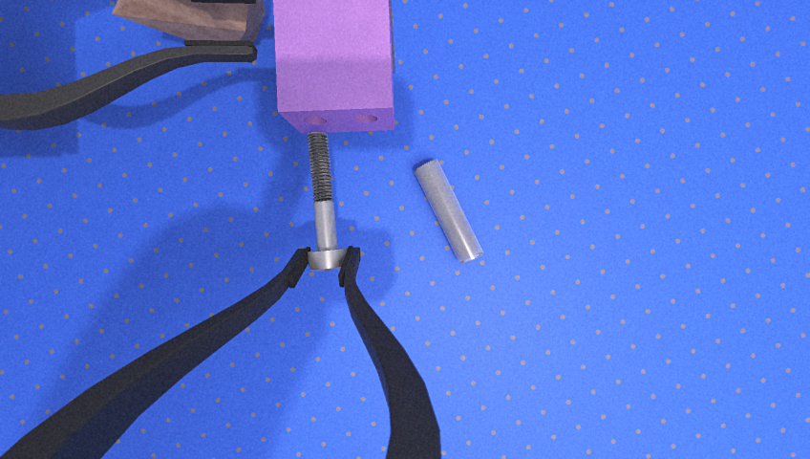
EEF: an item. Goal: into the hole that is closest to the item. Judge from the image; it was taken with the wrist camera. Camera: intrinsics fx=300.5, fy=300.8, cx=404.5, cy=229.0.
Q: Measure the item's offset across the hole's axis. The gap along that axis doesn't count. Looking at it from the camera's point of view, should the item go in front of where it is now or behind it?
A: front

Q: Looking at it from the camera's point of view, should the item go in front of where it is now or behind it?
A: front

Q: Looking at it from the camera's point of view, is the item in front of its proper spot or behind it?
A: behind

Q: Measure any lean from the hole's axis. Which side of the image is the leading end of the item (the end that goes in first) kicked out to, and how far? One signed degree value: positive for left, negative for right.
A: 2.7°

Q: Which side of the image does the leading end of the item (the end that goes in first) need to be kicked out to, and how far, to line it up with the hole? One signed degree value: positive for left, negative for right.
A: -2.7°

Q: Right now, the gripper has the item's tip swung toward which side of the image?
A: Left
